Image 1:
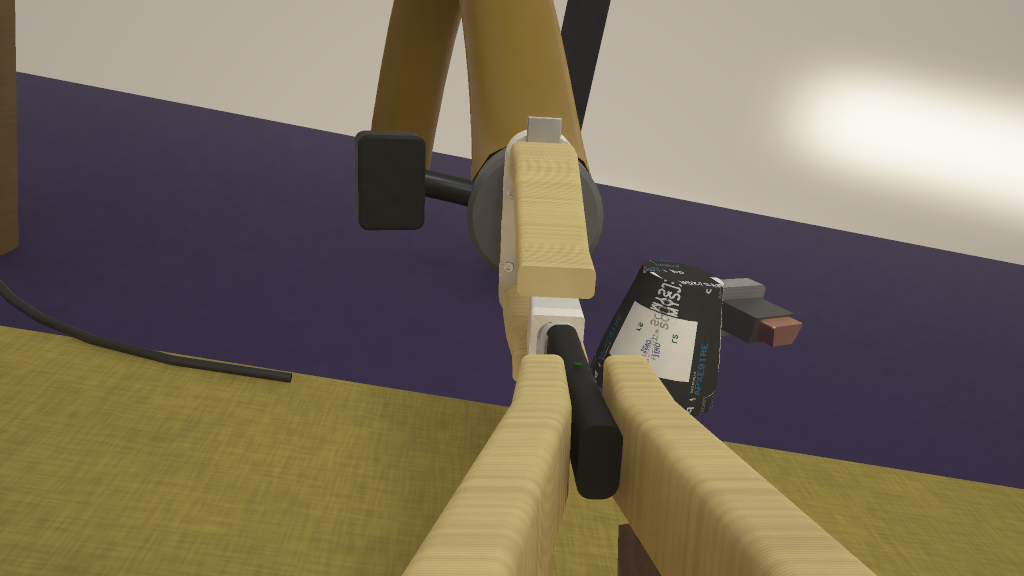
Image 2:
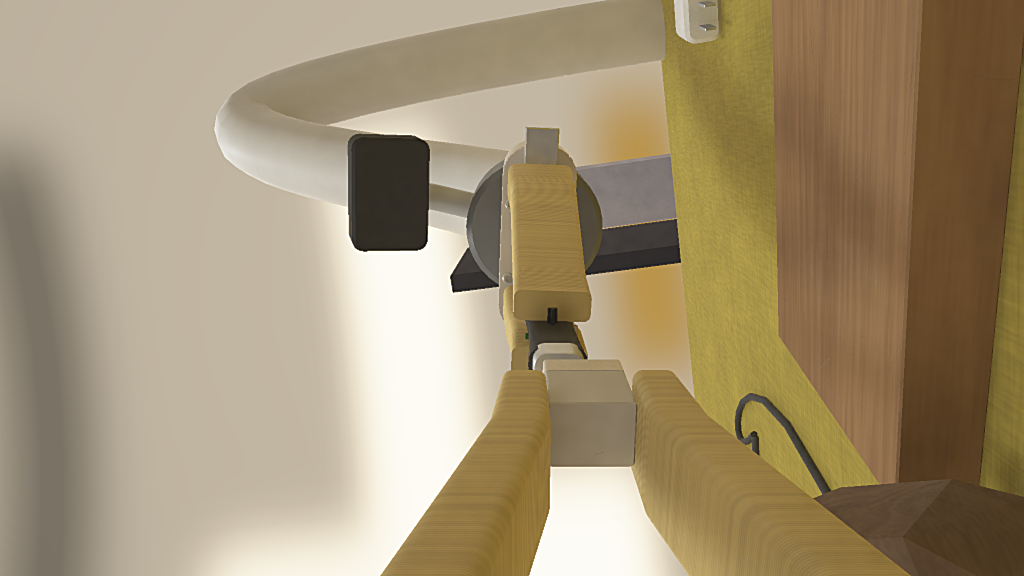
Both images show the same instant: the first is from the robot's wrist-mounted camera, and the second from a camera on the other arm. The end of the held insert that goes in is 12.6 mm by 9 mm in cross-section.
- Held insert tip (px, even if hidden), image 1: x=557, y=344
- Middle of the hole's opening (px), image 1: x=556, y=347
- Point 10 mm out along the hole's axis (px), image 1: x=558, y=361
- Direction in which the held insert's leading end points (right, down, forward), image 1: [-0.07, -0.28, 0.96]
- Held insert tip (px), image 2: x=559, y=370
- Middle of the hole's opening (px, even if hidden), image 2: x=581, y=388
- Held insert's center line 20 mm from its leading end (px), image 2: x=554, y=347
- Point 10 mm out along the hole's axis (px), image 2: x=577, y=372
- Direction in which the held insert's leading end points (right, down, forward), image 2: [0.00, 0.20, -0.98]
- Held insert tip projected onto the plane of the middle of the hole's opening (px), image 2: x=561, y=386
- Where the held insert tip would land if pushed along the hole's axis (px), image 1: x=555, y=331
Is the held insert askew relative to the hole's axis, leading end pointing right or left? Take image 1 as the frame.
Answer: Left
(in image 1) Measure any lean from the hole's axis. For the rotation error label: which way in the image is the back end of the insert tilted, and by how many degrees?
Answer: Right, 4°
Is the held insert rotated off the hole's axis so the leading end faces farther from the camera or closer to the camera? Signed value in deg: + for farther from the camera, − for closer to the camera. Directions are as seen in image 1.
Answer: -1
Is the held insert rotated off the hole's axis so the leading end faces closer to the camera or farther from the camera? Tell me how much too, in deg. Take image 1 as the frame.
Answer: 1° closer
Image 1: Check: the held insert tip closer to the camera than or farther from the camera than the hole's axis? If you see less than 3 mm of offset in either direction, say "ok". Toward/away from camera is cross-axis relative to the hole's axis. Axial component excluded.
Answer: Closer
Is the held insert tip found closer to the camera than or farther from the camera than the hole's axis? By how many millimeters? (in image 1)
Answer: 4.4 mm closer
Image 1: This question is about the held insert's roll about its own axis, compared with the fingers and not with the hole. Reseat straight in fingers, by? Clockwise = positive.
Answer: -2°
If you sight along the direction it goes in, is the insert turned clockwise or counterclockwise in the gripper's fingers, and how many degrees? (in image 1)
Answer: Clockwise, 2 degrees
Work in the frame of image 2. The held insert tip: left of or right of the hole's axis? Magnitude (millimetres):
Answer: 4.2 mm left
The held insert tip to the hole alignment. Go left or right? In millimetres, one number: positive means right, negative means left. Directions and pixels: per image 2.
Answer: 4.2
